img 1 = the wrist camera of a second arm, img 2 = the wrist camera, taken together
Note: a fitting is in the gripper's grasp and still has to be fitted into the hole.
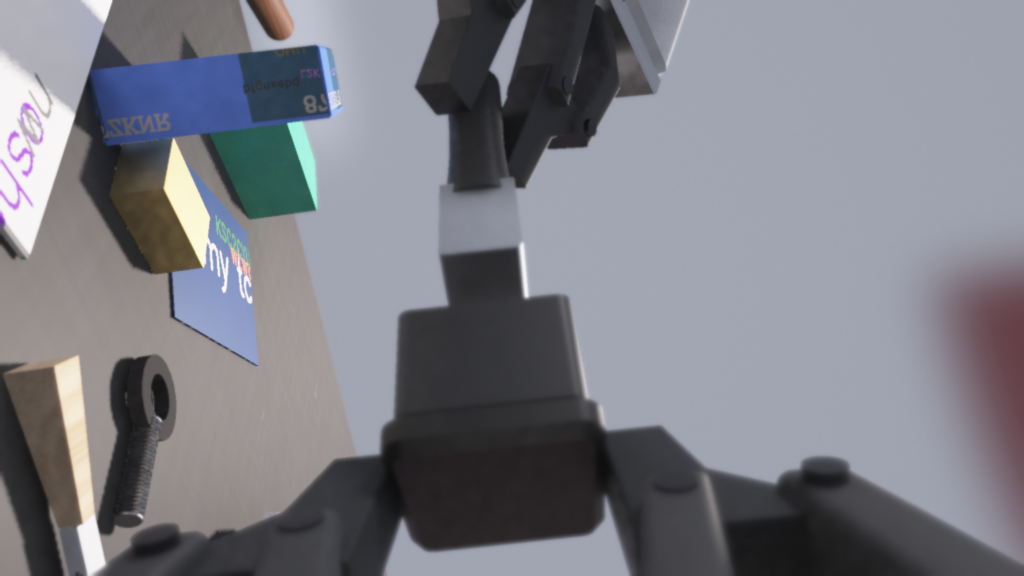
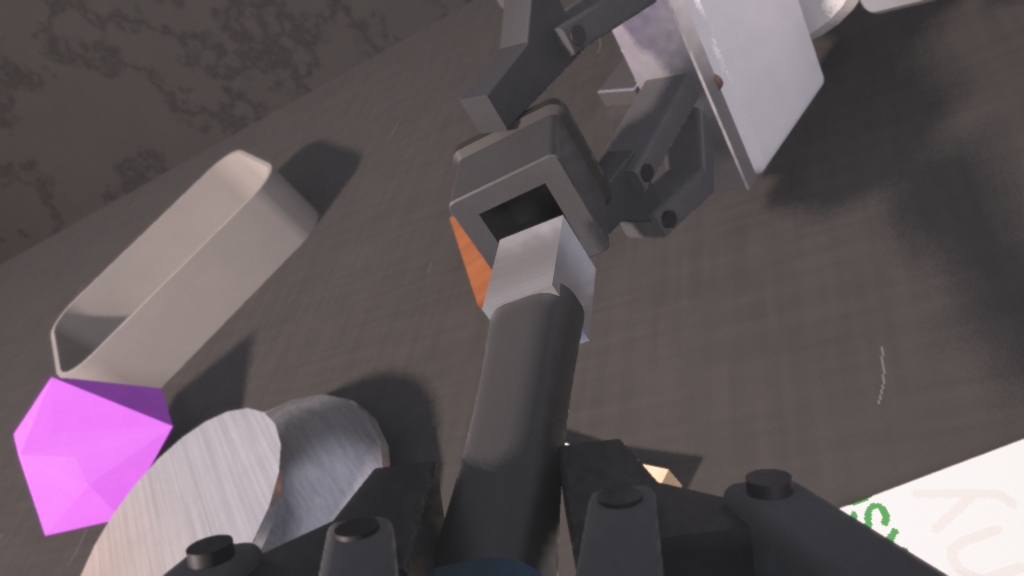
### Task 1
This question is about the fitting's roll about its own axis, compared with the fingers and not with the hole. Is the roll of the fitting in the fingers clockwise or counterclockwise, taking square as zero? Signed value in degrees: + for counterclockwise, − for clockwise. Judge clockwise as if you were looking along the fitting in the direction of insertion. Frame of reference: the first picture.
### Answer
+24
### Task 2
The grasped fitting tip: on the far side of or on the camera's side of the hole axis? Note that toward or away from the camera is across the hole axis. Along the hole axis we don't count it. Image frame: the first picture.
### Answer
Camera's side
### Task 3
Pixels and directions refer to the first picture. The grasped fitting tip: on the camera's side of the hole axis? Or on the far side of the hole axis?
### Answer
Camera's side
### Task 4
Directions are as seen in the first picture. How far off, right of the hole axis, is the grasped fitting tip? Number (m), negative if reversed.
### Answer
-0.0002
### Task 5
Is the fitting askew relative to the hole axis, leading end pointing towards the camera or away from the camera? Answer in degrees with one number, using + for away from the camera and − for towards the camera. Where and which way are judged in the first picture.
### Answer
-6
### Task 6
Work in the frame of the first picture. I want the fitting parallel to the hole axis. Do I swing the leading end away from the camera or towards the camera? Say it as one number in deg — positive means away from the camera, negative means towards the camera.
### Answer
+6
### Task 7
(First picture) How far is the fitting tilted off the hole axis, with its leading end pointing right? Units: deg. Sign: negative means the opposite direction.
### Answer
0
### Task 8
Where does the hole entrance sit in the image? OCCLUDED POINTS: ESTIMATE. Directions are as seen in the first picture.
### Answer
(491, 355)
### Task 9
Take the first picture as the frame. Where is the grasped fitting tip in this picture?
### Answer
(484, 281)
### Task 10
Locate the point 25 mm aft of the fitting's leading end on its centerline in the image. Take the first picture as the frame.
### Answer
(480, 199)
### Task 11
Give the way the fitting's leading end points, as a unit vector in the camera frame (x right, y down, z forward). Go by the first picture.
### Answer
[0.06, 0.63, -0.77]
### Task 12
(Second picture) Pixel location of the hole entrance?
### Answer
(529, 227)
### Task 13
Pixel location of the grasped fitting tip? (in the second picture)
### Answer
(548, 252)
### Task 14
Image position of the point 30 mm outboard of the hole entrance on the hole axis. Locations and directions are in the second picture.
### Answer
(524, 322)
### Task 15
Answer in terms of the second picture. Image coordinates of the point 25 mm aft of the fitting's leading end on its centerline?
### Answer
(532, 344)
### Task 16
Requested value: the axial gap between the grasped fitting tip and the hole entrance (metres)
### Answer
0.0119 m
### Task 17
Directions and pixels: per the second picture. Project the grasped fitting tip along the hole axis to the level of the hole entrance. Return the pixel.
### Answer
(549, 218)
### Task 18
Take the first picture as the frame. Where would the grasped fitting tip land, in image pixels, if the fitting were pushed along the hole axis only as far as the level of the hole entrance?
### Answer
(488, 336)
